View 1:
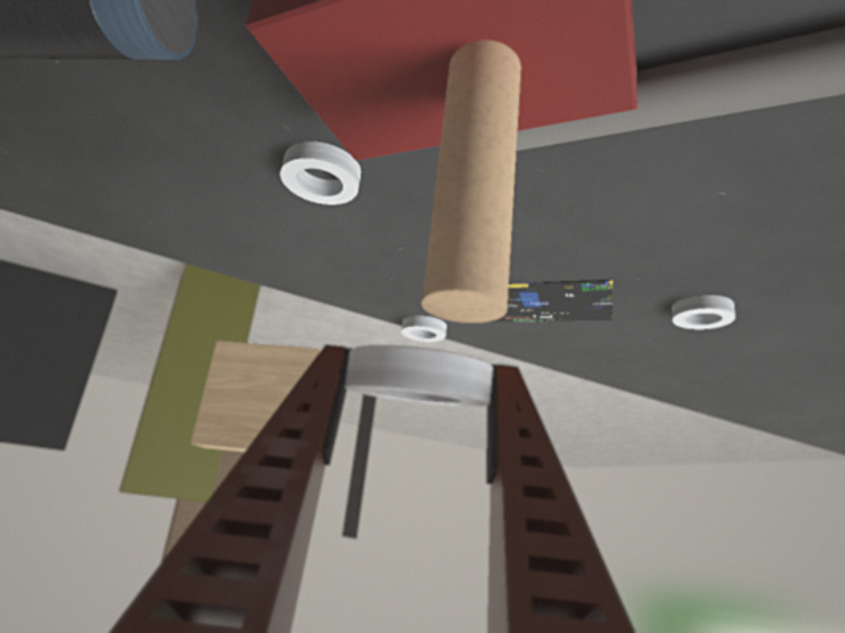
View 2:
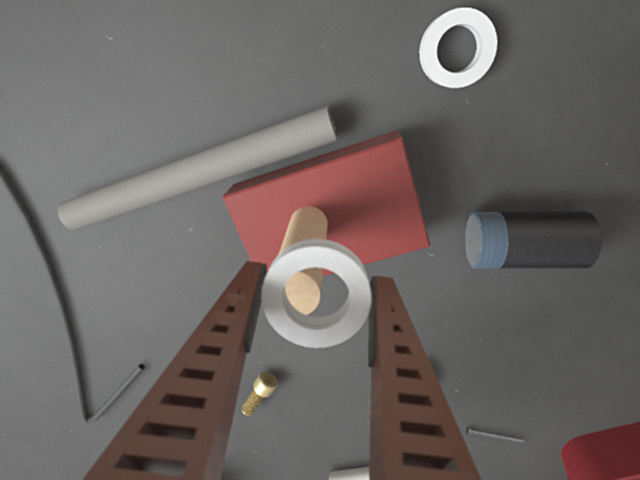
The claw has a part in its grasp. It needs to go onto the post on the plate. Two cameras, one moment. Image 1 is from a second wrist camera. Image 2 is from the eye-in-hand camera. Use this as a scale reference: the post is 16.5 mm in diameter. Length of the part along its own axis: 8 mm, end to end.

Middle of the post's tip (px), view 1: (463, 307)
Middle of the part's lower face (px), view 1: (421, 359)
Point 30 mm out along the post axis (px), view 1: (450, 466)
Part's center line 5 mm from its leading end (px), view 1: (418, 383)
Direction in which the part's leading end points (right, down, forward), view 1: [0.11, -0.97, 0.23]
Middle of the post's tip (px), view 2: (293, 294)
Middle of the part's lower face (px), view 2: (317, 287)
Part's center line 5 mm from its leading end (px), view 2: (316, 295)
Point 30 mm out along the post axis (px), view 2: (279, 359)
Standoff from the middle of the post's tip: 0.0089 m
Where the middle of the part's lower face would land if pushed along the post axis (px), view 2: (319, 273)
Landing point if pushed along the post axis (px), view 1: (425, 318)
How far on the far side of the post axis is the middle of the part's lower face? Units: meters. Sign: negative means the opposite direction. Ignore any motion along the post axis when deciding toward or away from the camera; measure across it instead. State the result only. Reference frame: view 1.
0.0083
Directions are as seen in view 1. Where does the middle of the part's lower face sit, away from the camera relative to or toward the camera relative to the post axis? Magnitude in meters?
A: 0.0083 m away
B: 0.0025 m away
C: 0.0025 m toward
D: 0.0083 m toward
A
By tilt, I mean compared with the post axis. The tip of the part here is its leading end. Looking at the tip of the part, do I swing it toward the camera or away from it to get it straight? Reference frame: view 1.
Away
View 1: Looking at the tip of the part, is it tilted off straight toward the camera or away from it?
Toward
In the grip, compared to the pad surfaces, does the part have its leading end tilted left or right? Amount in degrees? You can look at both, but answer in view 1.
0 degrees
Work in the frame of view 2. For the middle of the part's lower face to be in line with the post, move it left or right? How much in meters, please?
Left, 0.0066 m
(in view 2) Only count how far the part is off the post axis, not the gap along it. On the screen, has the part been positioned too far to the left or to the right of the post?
It has been positioned too far to the right.
